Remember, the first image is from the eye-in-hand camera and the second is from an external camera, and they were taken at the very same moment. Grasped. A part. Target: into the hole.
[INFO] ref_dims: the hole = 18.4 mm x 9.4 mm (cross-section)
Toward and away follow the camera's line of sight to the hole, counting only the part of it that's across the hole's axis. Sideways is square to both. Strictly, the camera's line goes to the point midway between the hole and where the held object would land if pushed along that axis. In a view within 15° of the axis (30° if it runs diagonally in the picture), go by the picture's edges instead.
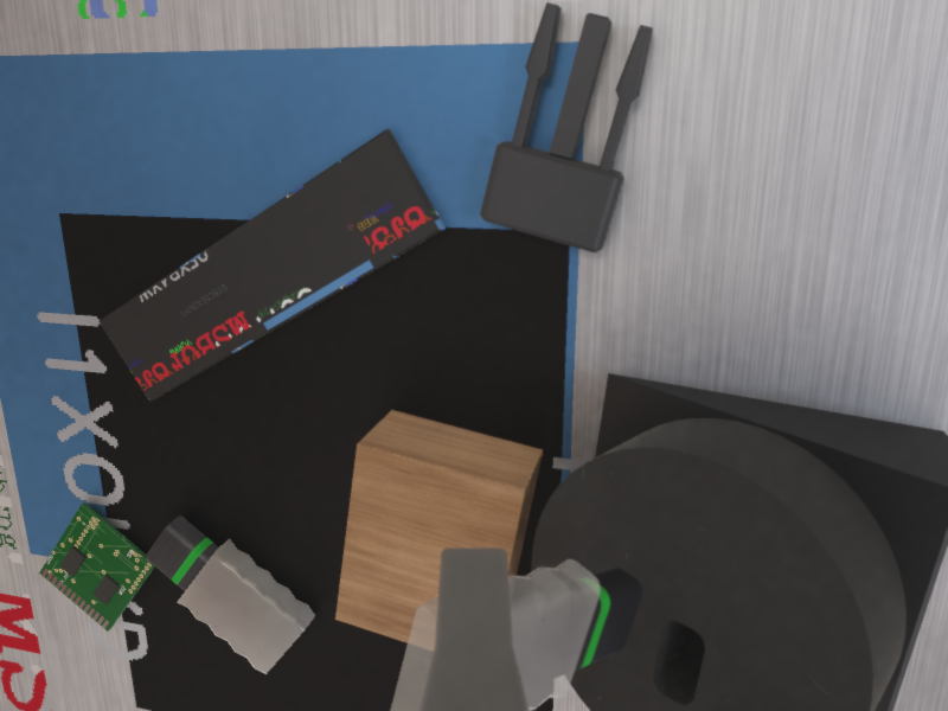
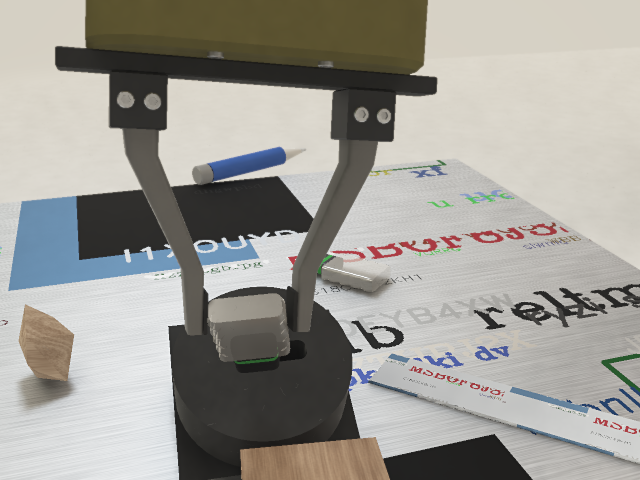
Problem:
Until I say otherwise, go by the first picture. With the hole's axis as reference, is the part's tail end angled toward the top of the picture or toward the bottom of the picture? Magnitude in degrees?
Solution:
Up, 12°

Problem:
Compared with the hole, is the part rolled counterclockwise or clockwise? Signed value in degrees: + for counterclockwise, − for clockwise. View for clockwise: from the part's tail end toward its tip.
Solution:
-4

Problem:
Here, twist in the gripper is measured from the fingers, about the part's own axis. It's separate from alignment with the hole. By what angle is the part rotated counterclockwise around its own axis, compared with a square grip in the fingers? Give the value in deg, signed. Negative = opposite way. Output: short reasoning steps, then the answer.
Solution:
Across its tip, its midline runs from [605, 598] to [633, 620]
Square in the fingers, that would run from [605, 599] to [633, 620]
So it's rolled about 2° clockwise
=> -2
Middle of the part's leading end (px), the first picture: [619, 609]
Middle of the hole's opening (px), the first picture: [678, 663]
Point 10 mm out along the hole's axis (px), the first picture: [655, 687]
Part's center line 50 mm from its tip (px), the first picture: [419, 680]
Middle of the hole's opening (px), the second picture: [284, 351]
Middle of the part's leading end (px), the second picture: [257, 362]
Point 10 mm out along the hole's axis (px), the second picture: [285, 337]
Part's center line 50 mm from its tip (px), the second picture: [245, 308]
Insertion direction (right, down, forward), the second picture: [-0.09, 0.65, 0.75]
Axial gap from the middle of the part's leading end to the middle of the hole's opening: 10.2 mm
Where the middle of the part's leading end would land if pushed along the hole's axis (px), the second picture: [257, 376]
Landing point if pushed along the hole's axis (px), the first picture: [644, 588]

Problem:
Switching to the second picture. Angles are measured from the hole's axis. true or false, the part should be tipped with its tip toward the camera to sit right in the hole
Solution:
true

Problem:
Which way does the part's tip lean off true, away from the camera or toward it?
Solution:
Away
